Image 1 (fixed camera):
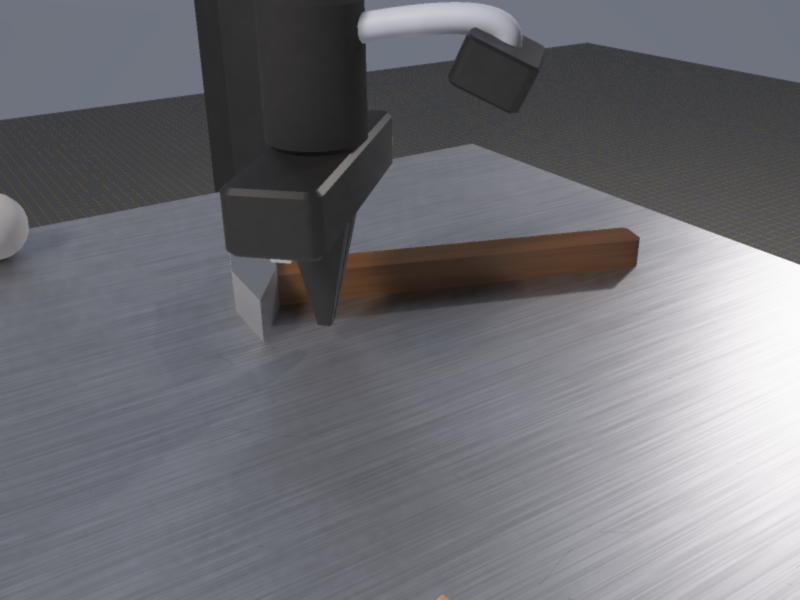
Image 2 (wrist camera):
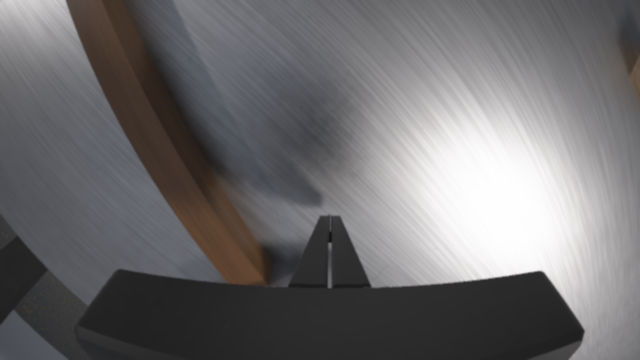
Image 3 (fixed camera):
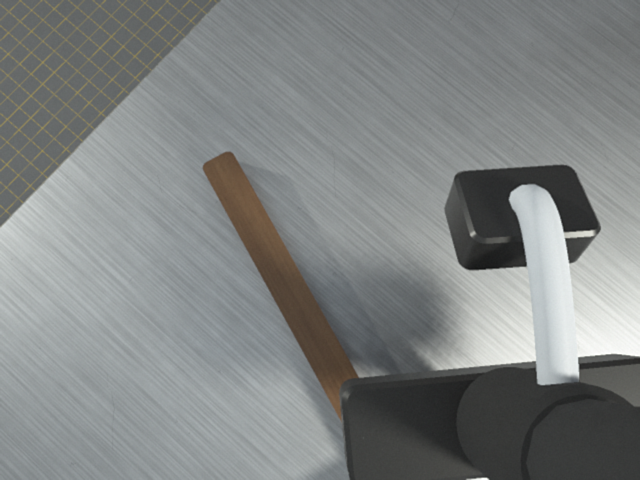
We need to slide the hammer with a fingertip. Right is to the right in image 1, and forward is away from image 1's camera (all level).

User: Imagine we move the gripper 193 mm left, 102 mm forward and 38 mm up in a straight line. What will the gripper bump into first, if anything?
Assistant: The hammer
